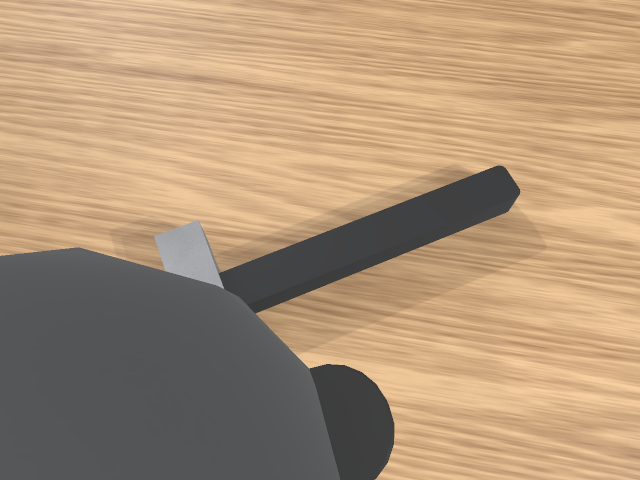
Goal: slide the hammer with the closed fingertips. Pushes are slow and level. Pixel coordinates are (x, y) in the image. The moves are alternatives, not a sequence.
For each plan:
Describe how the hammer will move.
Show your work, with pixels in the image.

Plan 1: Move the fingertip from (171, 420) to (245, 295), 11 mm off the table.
Center of mass: (222, 292)
Looking along the push, its line passes 14 mm right of the center of mass.
Pushing on the right turns it counterclockwise.
Answer: It slides, and turns counterclockwise by about 40° (seen from above).

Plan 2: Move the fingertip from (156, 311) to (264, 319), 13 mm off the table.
Center of mass: (222, 292)
Looking along the push, its line passes 16 mm right of the center of mass.
Pushing on the right turns it counterclockwise.
Answer: It slides, and turns counterclockwise by about 20° (seen from above).

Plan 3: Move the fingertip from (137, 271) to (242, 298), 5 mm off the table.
Center of mass: (222, 292)
Looking along the push, its line passes 2 mm left of the center of mass.
The fingertip meets that side 38° from head-on, so it slides along it, and the force ends up left of the center of mass.
That turns it clockwise.
Answer: It slides, and turns clockwise by about 25° (seen from above).

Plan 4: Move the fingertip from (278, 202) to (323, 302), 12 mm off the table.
Center of mass: (222, 292)
Looking along the push, its line passes 58 mm left of the center of mass.
Pushing on the left turns it clockwise.
Answer: It slides, and turns clockwise by about 35° (seen from above).

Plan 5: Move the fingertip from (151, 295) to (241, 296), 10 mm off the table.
Center of mass: (222, 292)
Looking along the push, its line passes 1 mm right of the center of mass.
That leaves almost no lever to turn it.
Answer: It slides along with almost no turn.
